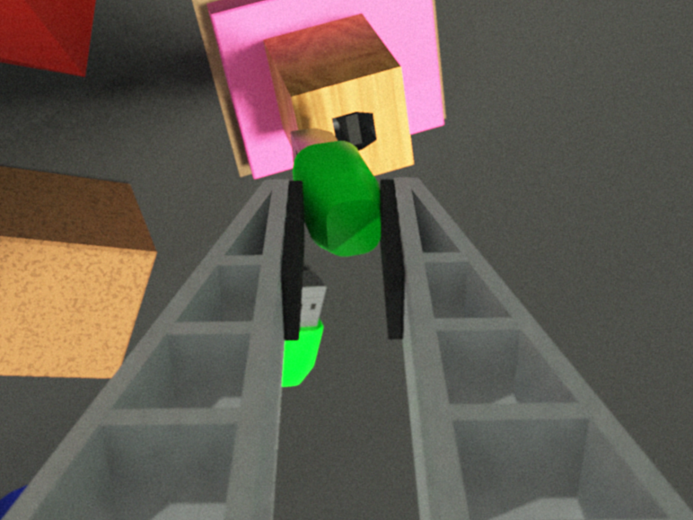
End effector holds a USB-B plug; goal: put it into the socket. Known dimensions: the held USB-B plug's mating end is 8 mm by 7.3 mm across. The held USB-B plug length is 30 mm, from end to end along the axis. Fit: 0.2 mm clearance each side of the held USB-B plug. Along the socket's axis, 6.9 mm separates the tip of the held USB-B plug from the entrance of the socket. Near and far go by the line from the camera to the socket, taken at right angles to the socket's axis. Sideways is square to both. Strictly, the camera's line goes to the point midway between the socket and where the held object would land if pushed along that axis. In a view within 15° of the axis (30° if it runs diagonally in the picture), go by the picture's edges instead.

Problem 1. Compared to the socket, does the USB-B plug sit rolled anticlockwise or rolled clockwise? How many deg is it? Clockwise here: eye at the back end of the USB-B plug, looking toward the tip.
Clockwise, 8.1 degrees
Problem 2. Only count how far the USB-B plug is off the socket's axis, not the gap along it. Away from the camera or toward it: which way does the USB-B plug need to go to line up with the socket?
away
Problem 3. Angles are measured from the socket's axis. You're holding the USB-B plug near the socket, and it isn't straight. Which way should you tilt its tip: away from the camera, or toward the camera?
toward
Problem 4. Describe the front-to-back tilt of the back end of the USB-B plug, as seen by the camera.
Leaning toward the camera
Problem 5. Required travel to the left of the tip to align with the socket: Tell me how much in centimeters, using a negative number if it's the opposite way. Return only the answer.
-0.82
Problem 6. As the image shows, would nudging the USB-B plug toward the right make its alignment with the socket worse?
No
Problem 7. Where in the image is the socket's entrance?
[355, 132]
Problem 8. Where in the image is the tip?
[312, 149]
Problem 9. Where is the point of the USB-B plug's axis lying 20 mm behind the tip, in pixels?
[338, 198]
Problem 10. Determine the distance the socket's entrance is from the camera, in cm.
16.9 cm
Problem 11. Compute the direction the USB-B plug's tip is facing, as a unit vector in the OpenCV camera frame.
[-0.23, -0.46, 0.86]
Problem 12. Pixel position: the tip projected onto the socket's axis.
[366, 151]
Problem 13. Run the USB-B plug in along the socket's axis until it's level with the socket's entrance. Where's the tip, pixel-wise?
[303, 130]
